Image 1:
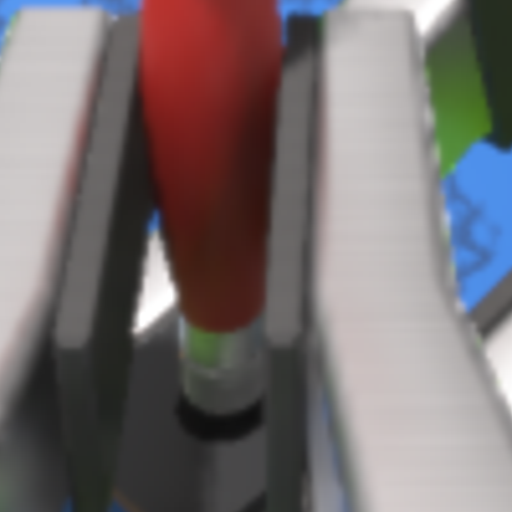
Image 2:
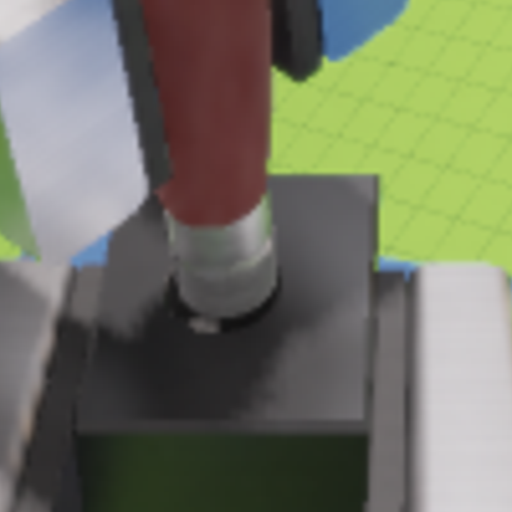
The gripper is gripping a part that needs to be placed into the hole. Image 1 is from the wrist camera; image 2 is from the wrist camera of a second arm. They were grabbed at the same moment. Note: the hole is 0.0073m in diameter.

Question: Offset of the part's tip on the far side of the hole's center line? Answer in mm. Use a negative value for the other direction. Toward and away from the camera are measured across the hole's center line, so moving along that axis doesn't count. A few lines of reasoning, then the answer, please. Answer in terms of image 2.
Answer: Image 2: leading end at (228, 279), hole at (222, 286)
Image 1: leading end at (225, 381), hole at (225, 403)
Let g be the gap along the axis, d the offset away from image 2's camera, and s the offset to the right in image 2
s ≈ 0.5 mm
In image 2 it looks 0.4 mm out along the axis: 0.66 g + 0.76 d = 0.4
In image 1 it looks 1.6 mm out along the axis: 0.67 g - 0.48 d + 0.56 s = 1.6
Solving: g = 1.4 mm, d = -0.7 mm
=> -0.7

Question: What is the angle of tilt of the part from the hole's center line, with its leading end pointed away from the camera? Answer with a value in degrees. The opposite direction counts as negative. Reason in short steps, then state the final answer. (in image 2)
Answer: Leading end at (228, 279)
20 mm back along its center line: (192, 58)
If it were straight, that would be at (217, 50)
The difference has a component of 5.9 px toward the camera
At about 11.59 px/mm, that's 5.9 / 11.59 = 0.5 mm
Its tail end leans asin(0.5 / 20) = 1° that way, so its leading end points away from the camera
=> 1

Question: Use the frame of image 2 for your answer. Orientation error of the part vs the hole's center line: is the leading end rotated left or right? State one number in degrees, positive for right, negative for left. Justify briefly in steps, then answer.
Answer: Leading end at (228, 279)
20 mm back along its center line: (192, 58)
If it were straight, that would be at (217, 50)
The difference has a component of 25.0 px left
At about 17.54 px/mm, that's 25.0 / 17.54 = 1.4 mm
Its tail end leans asin(1.4 / 20) = 4° that way, so its leading end points right
=> 4

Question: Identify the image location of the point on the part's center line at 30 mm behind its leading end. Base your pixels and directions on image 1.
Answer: (213, 80)

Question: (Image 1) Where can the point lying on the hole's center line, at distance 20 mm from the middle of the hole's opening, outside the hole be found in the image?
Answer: (197, 207)

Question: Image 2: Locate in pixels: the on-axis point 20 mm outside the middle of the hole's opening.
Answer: (209, 61)

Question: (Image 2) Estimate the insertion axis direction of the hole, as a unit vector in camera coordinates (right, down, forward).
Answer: [-0.08, 0.79, 0.61]

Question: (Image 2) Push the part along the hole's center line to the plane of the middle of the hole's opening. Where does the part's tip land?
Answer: (229, 294)

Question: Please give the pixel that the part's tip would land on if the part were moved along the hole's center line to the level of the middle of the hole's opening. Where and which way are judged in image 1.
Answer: (227, 394)

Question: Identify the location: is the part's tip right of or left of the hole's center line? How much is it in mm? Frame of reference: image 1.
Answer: Right, 0.2 mm

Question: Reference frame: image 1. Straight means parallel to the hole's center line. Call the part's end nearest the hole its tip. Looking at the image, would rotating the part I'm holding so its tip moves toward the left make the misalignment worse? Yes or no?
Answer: Yes
